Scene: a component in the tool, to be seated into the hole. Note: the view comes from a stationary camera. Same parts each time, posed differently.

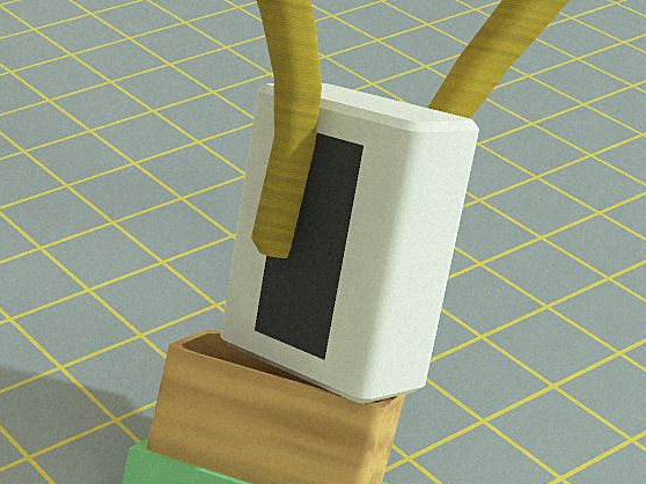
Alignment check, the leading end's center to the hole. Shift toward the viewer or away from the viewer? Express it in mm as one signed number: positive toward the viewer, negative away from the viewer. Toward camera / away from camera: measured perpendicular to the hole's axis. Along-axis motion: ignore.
-1
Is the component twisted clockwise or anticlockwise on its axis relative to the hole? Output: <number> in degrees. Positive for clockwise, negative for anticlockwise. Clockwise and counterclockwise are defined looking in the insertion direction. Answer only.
25.2
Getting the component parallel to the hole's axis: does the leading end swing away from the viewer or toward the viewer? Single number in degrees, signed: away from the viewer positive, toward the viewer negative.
-5.6
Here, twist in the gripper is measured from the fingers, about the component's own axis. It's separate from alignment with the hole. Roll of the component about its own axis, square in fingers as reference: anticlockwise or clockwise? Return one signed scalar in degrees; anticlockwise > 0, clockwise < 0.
15.0
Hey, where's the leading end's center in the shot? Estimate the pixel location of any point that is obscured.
(319, 366)

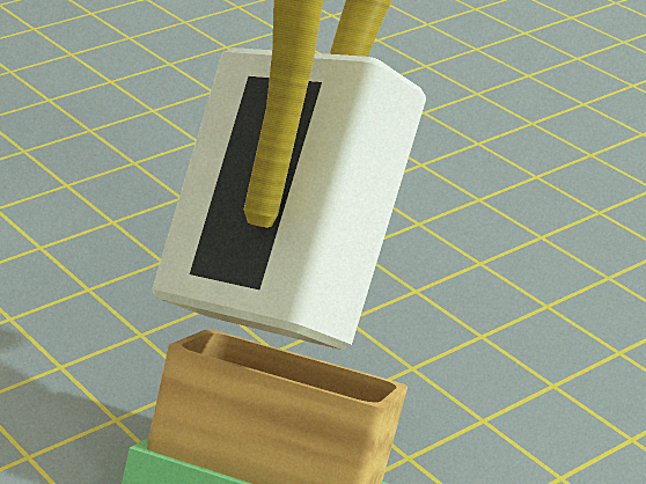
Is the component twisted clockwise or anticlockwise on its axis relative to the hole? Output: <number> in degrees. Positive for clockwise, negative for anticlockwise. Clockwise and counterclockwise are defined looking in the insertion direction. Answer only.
24.7
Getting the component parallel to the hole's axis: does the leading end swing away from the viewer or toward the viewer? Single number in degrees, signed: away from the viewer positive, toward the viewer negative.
14.4
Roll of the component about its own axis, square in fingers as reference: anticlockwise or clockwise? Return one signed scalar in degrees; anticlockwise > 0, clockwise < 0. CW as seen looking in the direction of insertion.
-24.7
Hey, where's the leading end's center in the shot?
(247, 323)

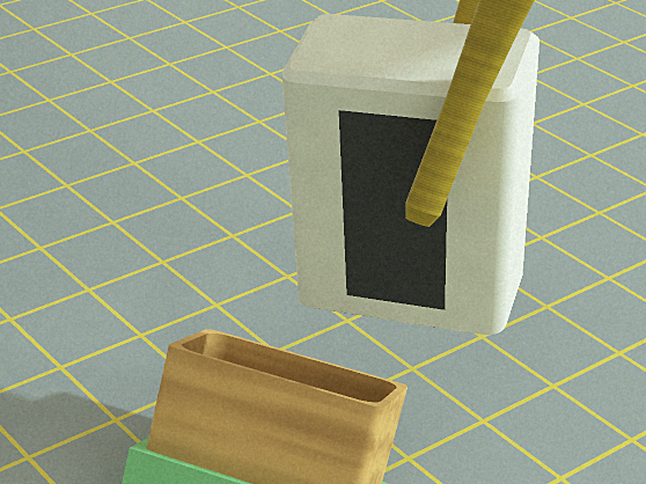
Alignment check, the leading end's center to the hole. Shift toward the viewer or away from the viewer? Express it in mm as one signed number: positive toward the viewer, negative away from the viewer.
-3
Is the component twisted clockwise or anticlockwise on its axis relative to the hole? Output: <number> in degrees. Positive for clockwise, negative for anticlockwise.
-0.7
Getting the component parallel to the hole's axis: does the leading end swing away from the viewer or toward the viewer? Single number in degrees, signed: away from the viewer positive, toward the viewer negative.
-32.9
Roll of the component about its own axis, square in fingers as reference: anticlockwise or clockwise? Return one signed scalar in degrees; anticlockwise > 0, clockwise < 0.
-16.3
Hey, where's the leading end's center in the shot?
(409, 290)

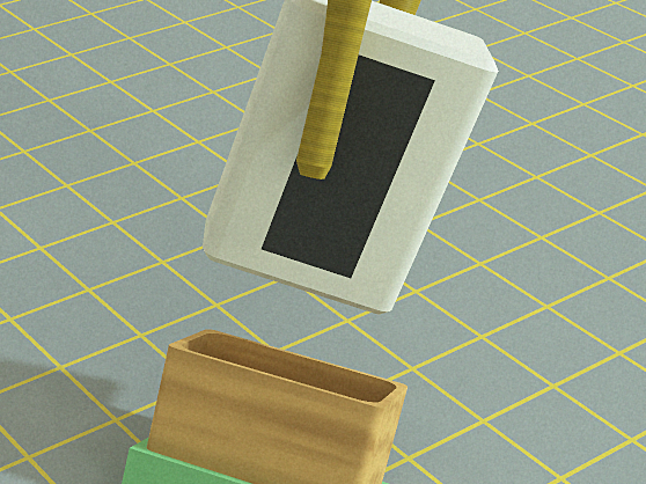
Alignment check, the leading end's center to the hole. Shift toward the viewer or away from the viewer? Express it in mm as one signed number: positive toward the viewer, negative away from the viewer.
5
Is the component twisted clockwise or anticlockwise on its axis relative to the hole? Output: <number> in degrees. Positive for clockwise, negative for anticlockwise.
-20.4
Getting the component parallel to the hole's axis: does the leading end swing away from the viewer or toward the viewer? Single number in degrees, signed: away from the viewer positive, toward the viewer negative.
-12.3
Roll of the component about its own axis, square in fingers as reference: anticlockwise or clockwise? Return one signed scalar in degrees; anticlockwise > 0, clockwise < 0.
21.4
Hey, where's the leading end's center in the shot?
(294, 269)

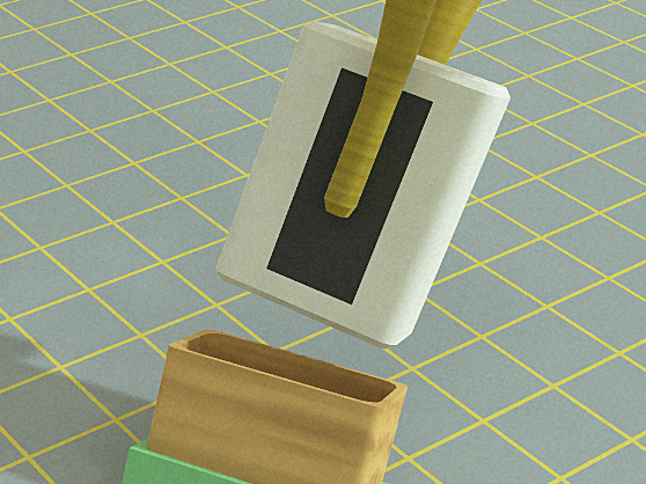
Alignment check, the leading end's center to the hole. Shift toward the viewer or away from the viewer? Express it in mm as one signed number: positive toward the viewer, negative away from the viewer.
6
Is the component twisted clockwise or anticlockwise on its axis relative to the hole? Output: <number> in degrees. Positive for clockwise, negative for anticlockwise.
0.0
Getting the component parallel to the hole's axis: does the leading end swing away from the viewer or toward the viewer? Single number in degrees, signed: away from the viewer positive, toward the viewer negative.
-3.0
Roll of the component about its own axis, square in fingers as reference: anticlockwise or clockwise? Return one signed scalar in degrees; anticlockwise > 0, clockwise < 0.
0.0
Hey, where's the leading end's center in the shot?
(311, 307)

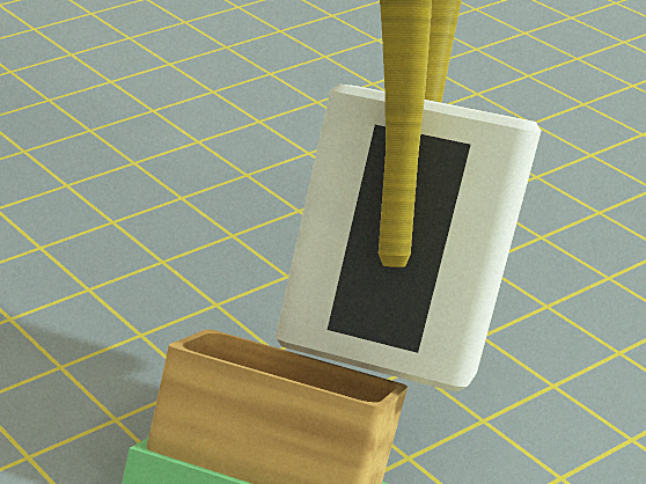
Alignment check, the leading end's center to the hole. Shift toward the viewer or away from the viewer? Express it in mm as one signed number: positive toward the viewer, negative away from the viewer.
7
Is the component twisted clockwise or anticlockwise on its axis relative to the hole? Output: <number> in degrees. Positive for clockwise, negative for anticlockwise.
-1.8
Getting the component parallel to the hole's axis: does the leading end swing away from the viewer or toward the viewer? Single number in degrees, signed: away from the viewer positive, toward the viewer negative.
0.2
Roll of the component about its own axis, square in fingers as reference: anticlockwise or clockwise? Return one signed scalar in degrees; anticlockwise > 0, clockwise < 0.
-2.2
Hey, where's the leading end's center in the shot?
(374, 361)

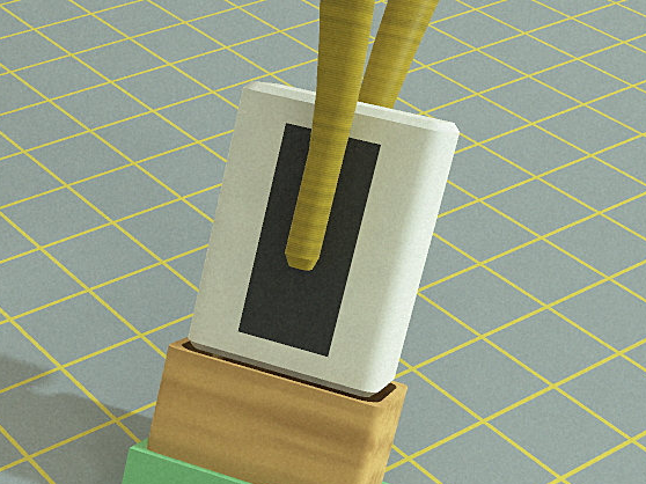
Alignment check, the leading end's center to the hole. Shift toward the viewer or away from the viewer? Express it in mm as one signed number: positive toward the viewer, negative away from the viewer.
0
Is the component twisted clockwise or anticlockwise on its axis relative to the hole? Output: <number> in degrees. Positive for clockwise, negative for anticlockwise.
0.0
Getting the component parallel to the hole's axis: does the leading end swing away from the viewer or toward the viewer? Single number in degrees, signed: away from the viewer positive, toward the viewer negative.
0.0
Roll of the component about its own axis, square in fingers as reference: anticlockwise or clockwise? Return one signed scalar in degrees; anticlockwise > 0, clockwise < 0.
0.0
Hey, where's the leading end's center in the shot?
(289, 365)
